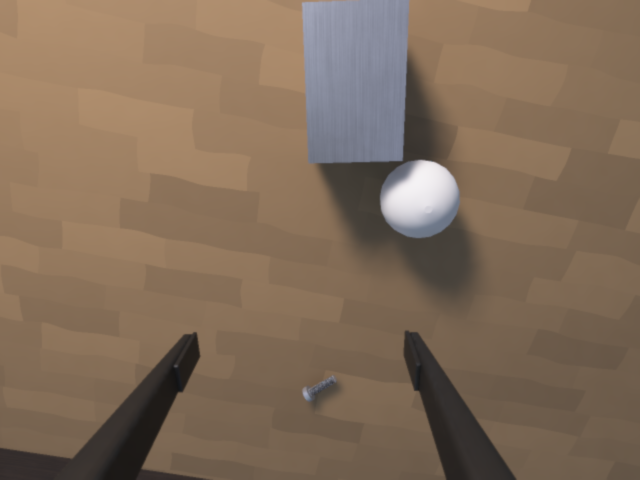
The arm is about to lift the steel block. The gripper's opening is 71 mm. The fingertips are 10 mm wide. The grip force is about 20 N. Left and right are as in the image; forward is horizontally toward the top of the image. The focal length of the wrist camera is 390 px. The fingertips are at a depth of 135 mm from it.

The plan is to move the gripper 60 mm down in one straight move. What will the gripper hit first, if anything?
Nothing

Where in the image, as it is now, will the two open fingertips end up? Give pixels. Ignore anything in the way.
(236, 272) and (380, 270)
